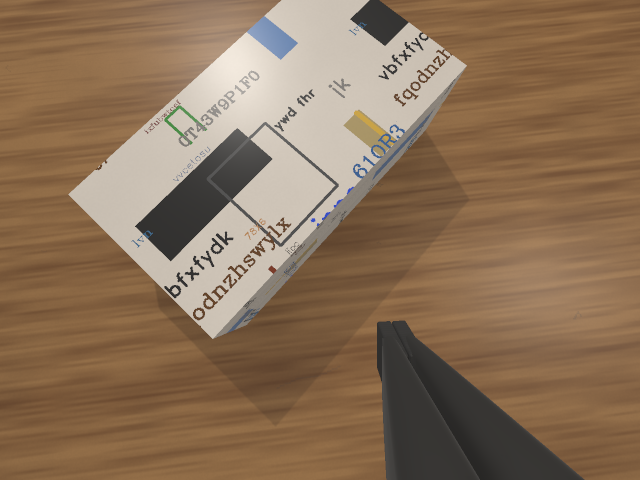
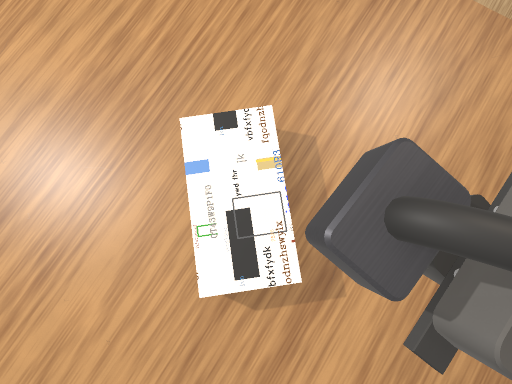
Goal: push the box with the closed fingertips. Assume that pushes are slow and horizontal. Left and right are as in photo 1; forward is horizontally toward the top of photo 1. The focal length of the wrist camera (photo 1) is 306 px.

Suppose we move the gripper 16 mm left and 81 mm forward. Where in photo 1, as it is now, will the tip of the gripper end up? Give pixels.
(344, 144)

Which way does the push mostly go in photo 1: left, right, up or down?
up

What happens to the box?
It slides, and turns counterclockwise by about 25° (seen from above).

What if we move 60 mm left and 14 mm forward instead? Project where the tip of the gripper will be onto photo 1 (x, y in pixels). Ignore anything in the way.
(232, 307)

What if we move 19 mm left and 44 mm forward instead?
(339, 229)
